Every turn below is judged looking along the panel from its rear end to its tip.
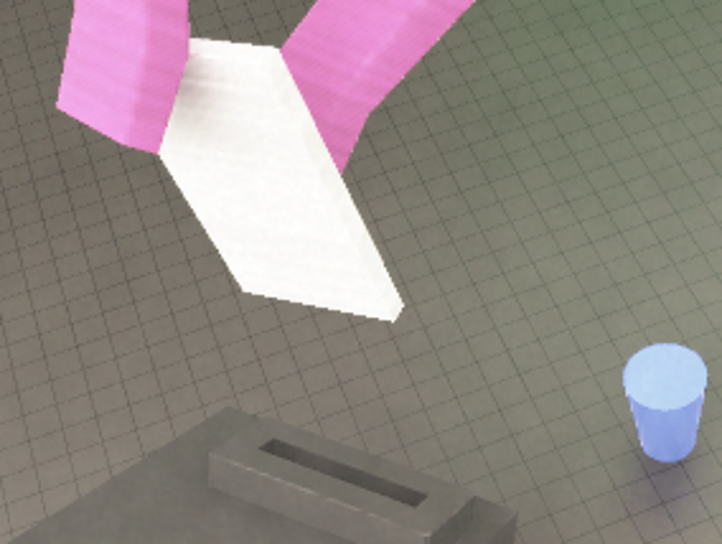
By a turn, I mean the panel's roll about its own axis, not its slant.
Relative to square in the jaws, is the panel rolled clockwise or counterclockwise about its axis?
Counterclockwise
